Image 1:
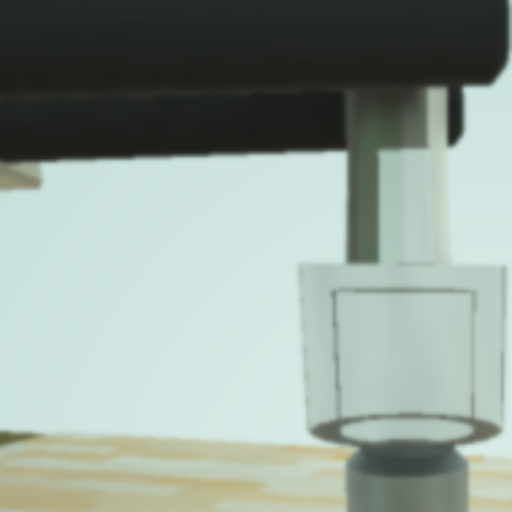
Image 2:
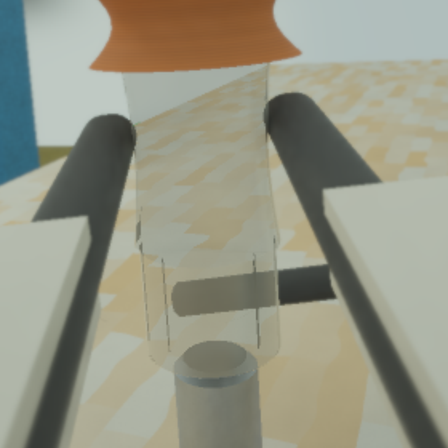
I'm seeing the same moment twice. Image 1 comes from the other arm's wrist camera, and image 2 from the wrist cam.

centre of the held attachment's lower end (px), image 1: [406, 429]
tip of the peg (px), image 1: [406, 447]
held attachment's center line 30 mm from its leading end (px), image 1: [401, 181]
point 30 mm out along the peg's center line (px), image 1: [402, 202]
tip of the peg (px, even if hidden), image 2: [214, 355]
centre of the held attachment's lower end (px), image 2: [214, 344]
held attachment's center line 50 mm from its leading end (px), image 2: [196, 88]
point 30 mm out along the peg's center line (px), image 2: [204, 206]
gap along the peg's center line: 0.002 m
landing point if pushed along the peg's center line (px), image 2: [214, 355]
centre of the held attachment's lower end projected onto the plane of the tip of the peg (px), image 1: [407, 447]
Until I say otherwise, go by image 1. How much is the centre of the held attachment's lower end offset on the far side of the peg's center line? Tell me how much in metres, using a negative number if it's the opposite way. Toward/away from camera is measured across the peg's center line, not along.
0.000
